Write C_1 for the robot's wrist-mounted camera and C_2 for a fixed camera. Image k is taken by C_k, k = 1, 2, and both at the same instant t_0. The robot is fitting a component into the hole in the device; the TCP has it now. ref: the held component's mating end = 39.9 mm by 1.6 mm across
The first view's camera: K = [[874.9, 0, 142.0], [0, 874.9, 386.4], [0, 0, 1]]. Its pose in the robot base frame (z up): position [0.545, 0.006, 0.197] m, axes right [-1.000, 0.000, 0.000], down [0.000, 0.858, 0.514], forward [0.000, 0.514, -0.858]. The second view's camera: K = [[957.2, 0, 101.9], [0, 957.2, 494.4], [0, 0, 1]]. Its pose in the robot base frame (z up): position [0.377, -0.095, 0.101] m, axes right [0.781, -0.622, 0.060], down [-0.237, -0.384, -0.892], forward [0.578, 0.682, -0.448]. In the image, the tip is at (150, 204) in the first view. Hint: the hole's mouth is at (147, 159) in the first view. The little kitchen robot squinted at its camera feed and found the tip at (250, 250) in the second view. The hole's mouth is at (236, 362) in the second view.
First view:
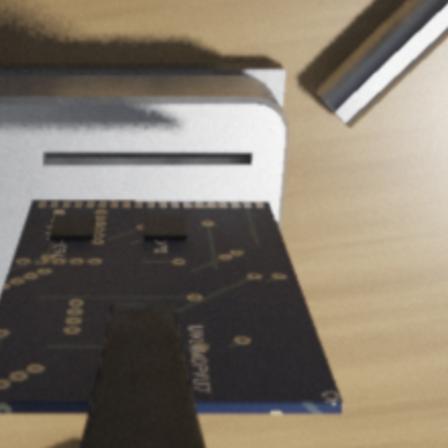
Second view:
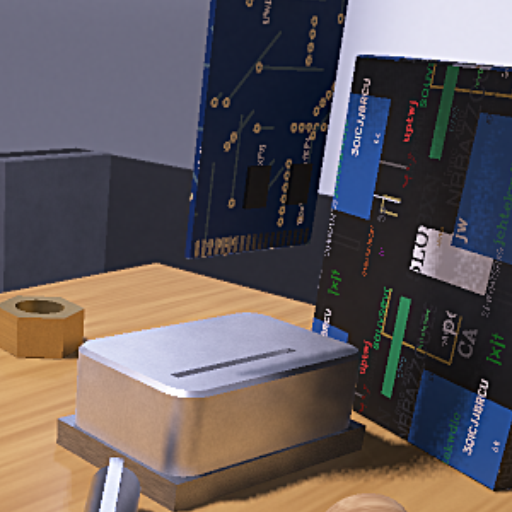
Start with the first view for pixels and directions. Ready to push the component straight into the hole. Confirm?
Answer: Yes. It's lined up and straight, so guide it straight in.
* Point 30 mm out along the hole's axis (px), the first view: (148, 211)
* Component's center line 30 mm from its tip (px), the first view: (151, 276)
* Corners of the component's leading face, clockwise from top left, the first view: (32, 199), (268, 199), (267, 208), (33, 208)
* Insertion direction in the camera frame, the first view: [0.00, -0.51, 0.86]
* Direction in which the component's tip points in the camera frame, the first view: [0.00, -0.51, 0.86]
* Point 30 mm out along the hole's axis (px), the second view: (252, 236)
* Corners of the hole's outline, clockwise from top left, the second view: (169, 374), (288, 347), (296, 350), (177, 377)
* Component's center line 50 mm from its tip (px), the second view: (282, 7)
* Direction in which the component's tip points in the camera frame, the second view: [-0.06, 0.89, 0.45]
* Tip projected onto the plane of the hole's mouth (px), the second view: (236, 362)
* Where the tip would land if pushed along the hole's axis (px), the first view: (149, 158)
